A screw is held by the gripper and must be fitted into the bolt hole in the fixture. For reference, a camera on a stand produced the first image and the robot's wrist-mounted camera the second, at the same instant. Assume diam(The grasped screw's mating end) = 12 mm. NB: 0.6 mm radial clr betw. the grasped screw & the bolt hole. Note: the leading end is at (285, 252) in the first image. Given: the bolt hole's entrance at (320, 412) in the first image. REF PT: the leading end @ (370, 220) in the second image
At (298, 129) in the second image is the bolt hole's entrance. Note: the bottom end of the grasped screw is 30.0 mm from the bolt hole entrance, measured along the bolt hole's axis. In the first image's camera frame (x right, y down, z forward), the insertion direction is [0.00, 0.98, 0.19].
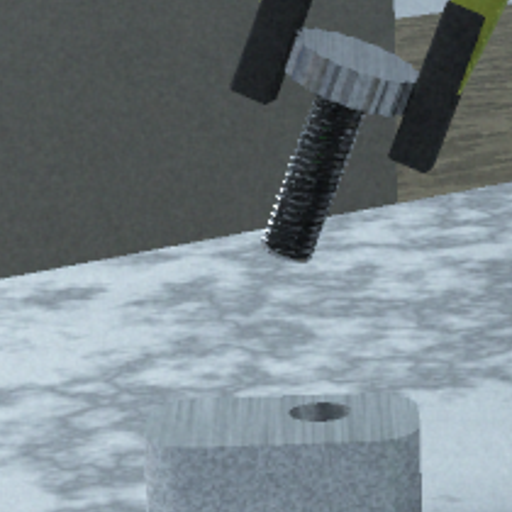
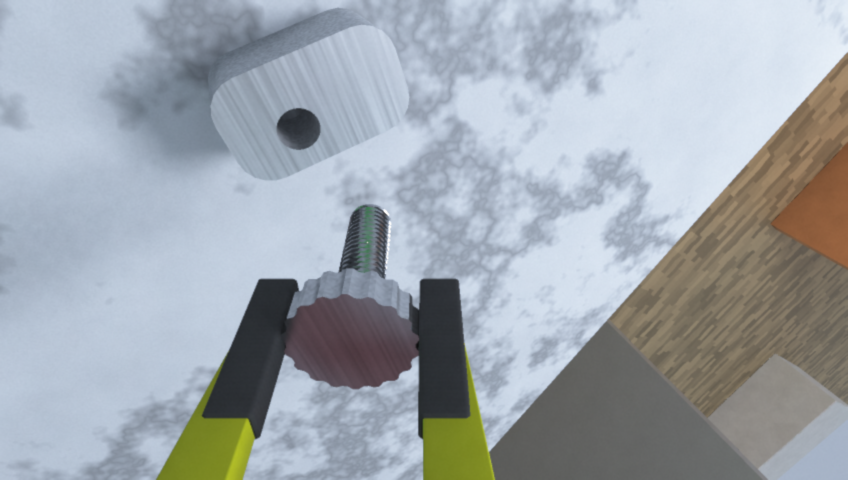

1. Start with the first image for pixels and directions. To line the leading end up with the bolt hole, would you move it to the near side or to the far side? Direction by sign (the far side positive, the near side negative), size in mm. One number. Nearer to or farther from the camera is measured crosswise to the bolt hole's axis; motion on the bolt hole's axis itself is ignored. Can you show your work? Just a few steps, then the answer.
The first image: leading end at (285, 252), bolt hole at (320, 412)
The second image: leading end at (370, 220), bolt hole at (298, 129)
Let g be the gap along the axis, d the offset away from the first image's camera, and s the offset to the right in the first image
s ≈ -6.7 mm
In the first image it looks 35.0 mm out along the axis: 0.95 g + 0.3 d = 35.0
In the second image it looks 30.6 mm out along the axis: 0.38 g + 0.93 d + 0.03 s = 30.6
Solving: g = 30.3 mm, d = 20.7 mm
=> -20.7
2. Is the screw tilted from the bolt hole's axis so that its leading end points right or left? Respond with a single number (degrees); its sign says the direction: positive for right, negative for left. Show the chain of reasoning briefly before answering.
Leading end at (285, 252)
30 mm back along its center line: (331, 128)
If it were straight, that would be at (282, 117)
The difference has a component of 49.1 px right
At about 4.66 px/mm, that's 49.1 / 4.66 = 10.5 mm
Its rear end leans asin(10.5 / 30) = 20° that way, so its leading end points left
=> -20
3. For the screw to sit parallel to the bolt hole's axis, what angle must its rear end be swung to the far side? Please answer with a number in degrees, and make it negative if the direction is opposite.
6
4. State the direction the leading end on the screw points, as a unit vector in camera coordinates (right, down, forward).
[-0.36, 0.90, 0.23]
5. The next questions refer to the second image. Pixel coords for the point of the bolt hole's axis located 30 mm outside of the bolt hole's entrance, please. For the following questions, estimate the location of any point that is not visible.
(318, 171)
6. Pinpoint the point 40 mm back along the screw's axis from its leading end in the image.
(354, 320)
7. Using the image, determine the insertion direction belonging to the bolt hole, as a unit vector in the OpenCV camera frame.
[-0.36, -0.53, 0.77]
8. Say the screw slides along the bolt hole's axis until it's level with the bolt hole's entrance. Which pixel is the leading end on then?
(345, 175)
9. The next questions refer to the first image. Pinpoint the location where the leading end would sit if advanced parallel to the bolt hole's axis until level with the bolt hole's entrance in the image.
(288, 384)
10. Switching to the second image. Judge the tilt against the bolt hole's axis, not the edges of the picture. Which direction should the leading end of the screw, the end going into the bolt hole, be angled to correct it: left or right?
left
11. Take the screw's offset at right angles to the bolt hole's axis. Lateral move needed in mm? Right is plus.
-6.4 mm
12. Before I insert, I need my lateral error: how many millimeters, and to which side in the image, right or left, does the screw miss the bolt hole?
6.4 mm, right
